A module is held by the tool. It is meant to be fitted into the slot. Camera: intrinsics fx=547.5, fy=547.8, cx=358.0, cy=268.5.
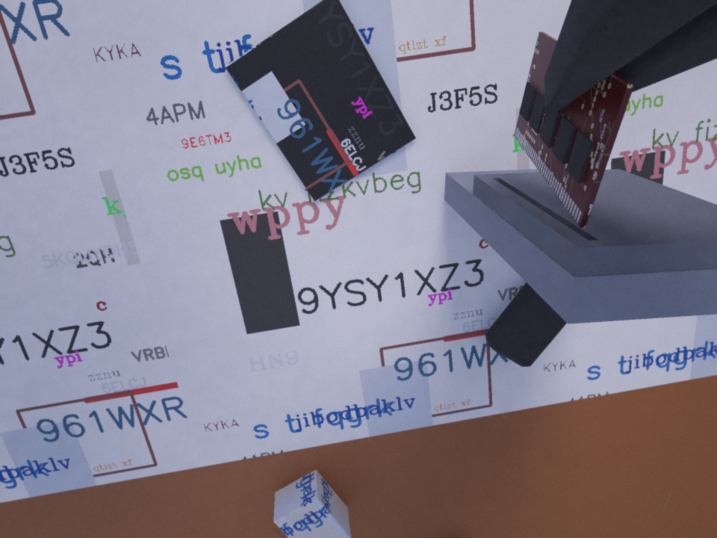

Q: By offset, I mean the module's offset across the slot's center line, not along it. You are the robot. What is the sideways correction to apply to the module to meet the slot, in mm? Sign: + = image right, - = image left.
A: -1.5 mm
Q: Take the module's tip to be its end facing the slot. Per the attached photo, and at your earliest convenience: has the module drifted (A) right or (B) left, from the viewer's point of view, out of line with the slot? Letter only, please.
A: A
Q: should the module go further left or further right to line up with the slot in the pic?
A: further left
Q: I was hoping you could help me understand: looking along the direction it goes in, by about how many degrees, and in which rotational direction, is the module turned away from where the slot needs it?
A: 6.0° clockwise
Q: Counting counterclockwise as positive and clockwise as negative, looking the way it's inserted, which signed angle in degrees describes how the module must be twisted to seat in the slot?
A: 6.0°
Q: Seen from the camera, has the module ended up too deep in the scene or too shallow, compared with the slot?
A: Too deep
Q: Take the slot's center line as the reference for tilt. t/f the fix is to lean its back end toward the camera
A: false
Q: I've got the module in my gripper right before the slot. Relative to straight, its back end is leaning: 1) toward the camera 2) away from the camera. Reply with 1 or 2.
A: 1
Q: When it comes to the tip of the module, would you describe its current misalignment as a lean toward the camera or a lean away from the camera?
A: Away
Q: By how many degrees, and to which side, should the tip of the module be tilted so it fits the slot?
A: 8.8° to the right
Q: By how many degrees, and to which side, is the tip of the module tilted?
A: 8.8° to the left
